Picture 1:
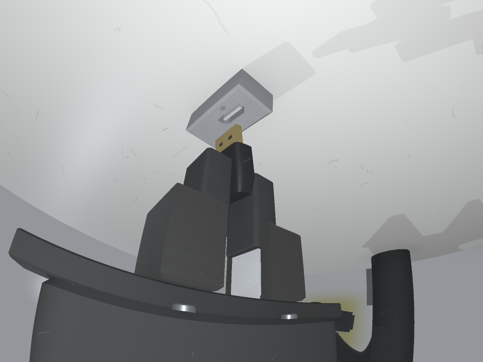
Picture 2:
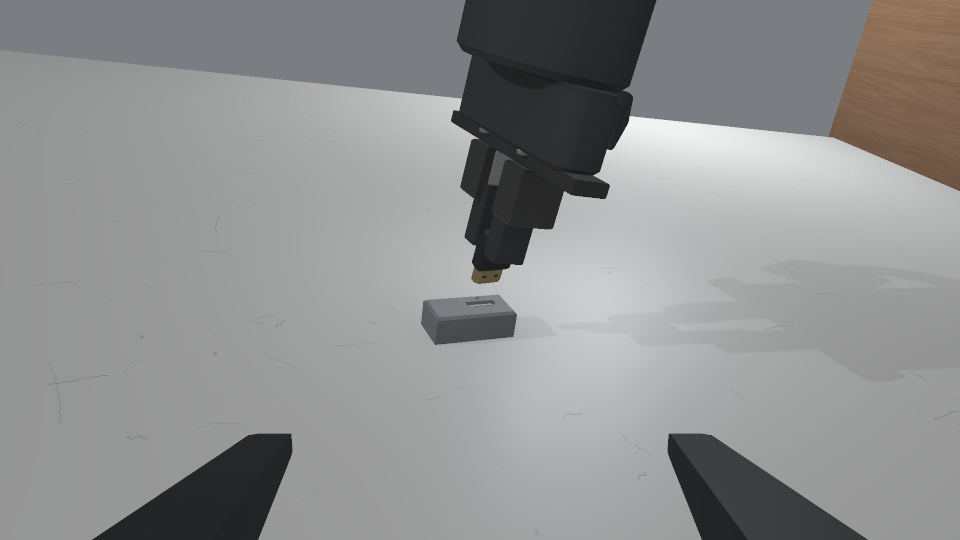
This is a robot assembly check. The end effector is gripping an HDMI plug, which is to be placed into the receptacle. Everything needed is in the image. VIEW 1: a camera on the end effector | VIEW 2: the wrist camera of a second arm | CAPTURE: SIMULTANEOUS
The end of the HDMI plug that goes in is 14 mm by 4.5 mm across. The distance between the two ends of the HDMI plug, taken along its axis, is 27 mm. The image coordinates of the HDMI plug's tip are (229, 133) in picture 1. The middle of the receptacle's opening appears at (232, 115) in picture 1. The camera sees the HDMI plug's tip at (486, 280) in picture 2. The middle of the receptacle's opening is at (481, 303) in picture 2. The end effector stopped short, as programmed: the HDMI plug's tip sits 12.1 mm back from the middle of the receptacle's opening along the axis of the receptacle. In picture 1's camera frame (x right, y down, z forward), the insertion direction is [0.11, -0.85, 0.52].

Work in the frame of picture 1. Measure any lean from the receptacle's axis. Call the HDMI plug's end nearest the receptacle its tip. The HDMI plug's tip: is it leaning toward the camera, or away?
toward
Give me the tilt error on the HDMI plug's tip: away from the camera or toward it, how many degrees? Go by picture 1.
Toward the camera, 8°
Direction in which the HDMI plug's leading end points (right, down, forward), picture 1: [-0.08, -0.93, 0.37]
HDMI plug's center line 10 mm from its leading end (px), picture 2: (491, 263)
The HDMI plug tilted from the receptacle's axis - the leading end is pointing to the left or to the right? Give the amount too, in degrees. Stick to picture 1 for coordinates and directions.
12° left
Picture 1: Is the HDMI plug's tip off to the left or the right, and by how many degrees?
The left, 12°
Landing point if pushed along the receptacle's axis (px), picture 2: (483, 303)
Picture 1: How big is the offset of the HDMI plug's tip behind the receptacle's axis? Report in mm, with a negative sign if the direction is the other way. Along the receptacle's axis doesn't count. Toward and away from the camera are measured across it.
-0.8
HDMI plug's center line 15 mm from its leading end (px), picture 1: (231, 167)
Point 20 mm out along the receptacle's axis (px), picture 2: (486, 264)
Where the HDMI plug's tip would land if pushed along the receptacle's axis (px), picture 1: (233, 114)
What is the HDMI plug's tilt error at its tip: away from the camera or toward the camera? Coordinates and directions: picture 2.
The tip is off by 13° away from the camera.
